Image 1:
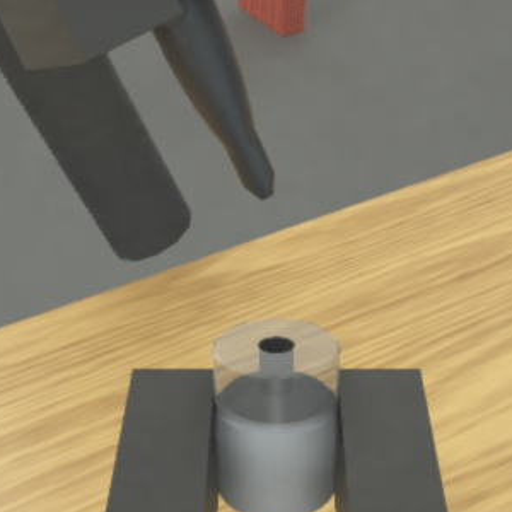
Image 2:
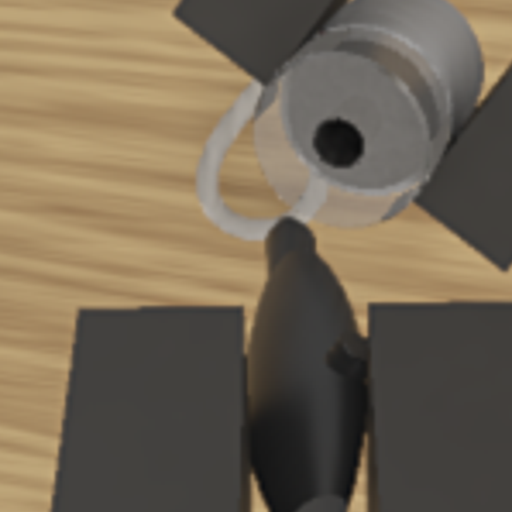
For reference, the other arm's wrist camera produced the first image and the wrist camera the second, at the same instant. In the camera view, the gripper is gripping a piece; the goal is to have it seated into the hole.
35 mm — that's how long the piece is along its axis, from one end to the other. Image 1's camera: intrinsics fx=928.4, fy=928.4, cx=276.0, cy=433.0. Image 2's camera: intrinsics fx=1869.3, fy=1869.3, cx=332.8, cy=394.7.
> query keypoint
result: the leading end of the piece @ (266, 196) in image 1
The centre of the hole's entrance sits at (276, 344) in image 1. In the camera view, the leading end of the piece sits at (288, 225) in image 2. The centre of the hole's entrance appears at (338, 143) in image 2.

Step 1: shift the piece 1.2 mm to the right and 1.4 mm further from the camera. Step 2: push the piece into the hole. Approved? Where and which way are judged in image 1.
No. Swing the piece's back end 24° to the right, pivoting on its tip. Then make that move, and slide it straight in.
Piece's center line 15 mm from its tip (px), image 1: (211, 76)
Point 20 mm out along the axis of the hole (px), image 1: (276, 197)
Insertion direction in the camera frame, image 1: [0.00, 0.84, 0.54]
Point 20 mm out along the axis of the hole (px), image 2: (270, 226)
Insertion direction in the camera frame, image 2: [0.28, -0.45, 0.85]
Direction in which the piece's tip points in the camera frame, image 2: [-0.07, -0.65, 0.76]
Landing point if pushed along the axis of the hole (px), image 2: (357, 139)
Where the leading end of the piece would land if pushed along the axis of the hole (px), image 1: (267, 349)
